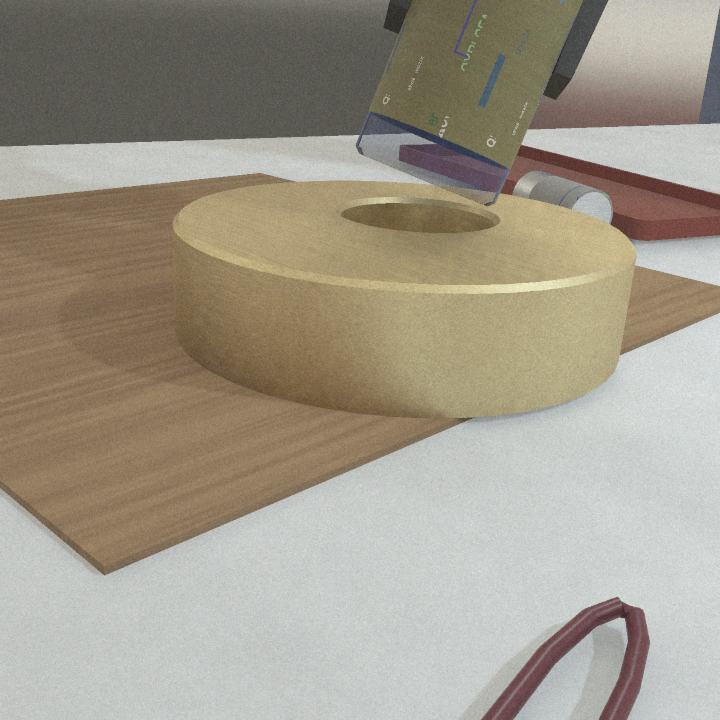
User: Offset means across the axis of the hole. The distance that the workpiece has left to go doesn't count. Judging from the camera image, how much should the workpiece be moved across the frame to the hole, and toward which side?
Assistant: 1.0 mm toward the left
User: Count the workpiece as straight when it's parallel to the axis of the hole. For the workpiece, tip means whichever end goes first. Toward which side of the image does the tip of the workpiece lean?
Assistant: Left
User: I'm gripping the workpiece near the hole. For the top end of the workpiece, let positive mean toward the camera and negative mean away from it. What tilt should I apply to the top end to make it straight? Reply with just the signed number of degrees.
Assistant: 10
